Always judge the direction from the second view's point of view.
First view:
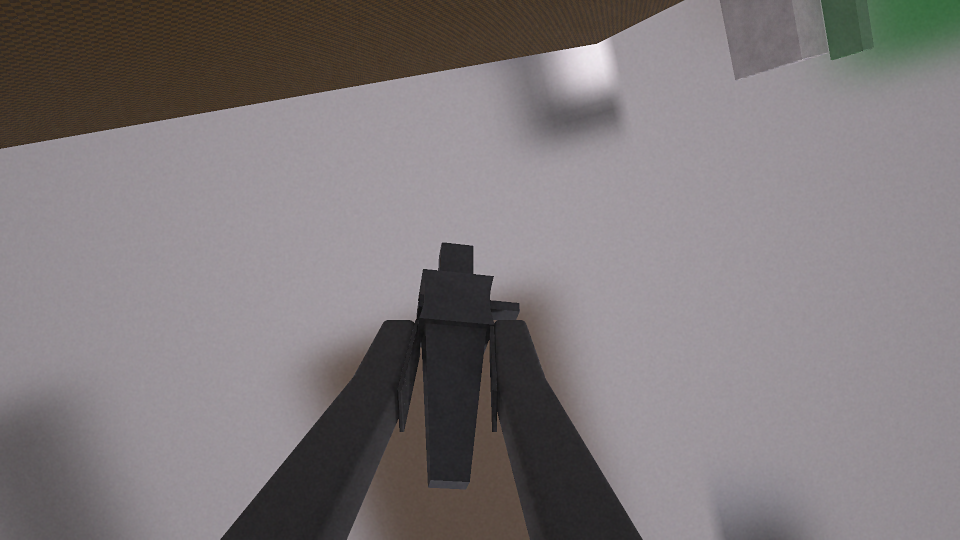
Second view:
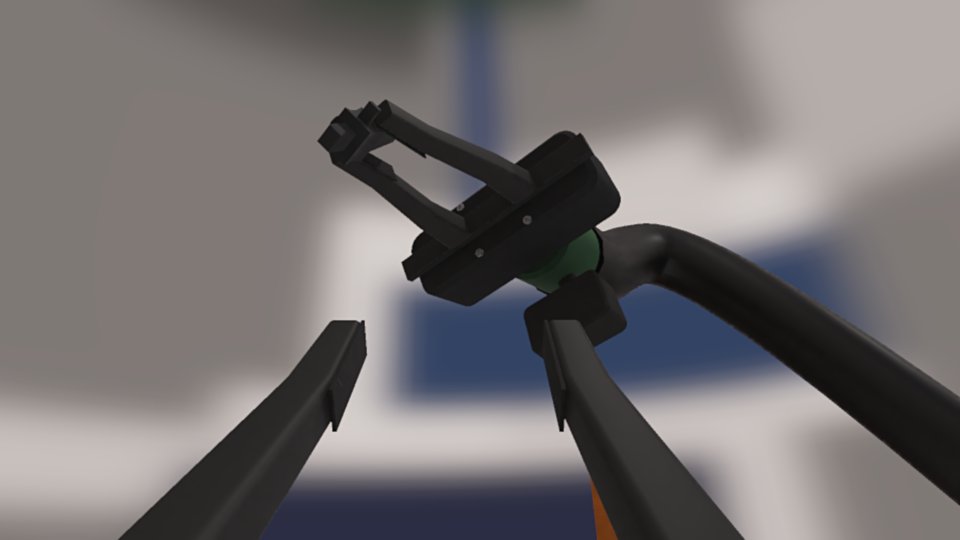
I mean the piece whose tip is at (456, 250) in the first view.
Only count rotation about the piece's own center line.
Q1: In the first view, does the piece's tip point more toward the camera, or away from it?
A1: away

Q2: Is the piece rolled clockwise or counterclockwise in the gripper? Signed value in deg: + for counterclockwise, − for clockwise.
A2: 9.9

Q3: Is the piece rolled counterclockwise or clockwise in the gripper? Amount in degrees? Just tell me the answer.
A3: counterclockwise, 9.9 degrees
